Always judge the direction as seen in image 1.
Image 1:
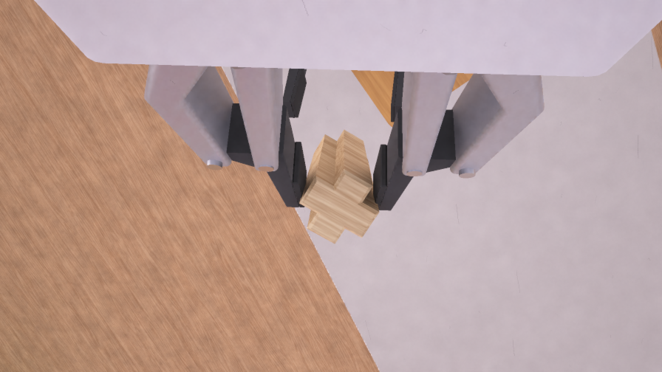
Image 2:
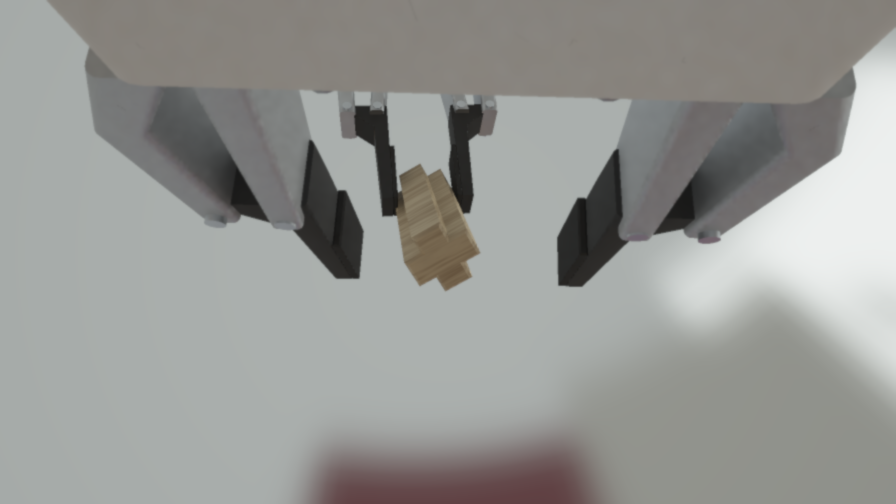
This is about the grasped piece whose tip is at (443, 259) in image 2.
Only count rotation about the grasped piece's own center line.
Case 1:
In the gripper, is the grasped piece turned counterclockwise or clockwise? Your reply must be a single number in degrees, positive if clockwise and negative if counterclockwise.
29
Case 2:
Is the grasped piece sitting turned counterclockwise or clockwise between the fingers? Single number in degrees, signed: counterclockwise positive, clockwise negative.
-29
